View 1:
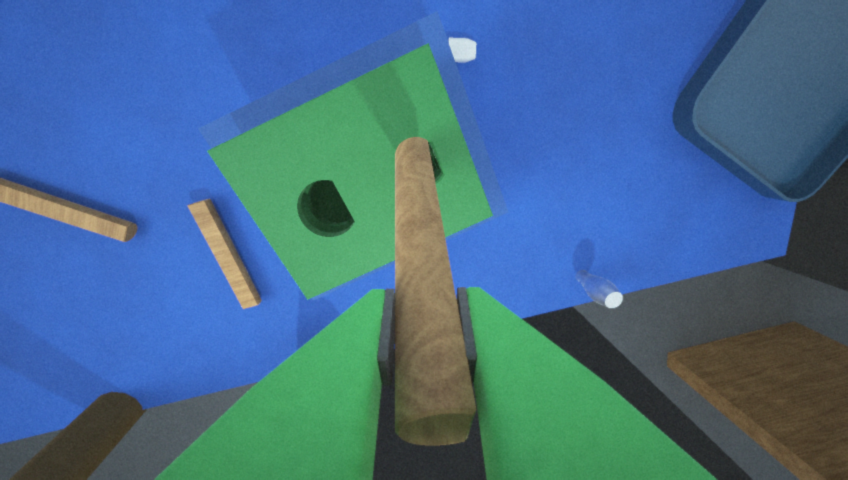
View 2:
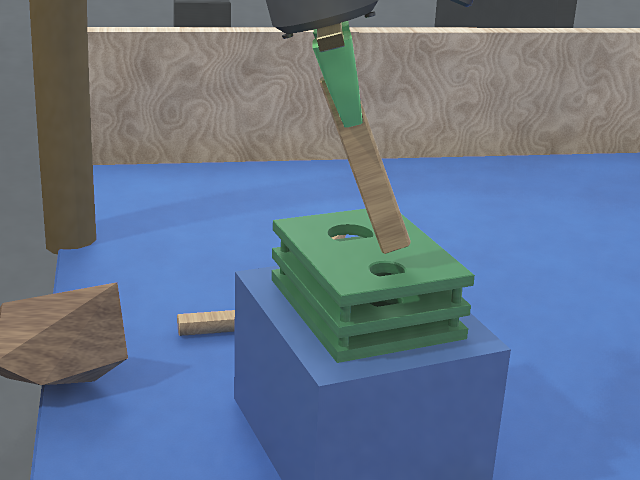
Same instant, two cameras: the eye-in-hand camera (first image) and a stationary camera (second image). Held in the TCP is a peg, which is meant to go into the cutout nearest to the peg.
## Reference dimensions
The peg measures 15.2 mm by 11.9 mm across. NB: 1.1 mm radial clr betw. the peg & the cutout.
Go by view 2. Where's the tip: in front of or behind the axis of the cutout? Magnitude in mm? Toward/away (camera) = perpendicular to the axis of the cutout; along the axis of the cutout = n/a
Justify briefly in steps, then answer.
Tip at (396, 247), cutout at (387, 269)
Gap along the axis ≈ 10.0 mm
Pushed straight in, it lands at (394, 265)
Its miss has a component of 4.3 px away from the viewer
Scale that way ≈ 0.89 px/mm
Offset = 4.3 / 0.89 = 4.8 mm
=> behind, 4.8 mm
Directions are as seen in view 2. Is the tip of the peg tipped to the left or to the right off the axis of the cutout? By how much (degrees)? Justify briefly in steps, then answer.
Tip at (396, 247)
50 mm back along its center line: (363, 155)
If it were straight, that would be at (404, 150)
The difference has a component of 40.6 px to the left
At about 2.13 px/mm, that's 40.6 / 2.13 = 19.1 mm
Its back end leans asin(19.1 / 50) = 22° that way, so its tip points to the right
=> right, 22°
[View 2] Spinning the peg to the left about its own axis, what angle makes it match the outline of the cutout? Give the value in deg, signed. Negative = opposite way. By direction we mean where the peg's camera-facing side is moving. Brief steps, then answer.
Across its tip, its midline runs from (382, 251) to (409, 242)
Matched to the cutout, that would run from (384, 253) to (408, 240)
So it's rolled about 23° to the left
=> -23
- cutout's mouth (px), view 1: (425, 163)
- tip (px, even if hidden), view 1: (415, 156)
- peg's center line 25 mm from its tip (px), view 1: (419, 193)
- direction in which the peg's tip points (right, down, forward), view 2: [0.34, 0.87, 0.36]
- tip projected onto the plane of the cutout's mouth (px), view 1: (413, 154)
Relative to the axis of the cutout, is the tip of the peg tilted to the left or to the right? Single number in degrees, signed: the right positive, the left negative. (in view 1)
1
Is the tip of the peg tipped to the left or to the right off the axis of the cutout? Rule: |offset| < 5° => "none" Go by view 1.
none
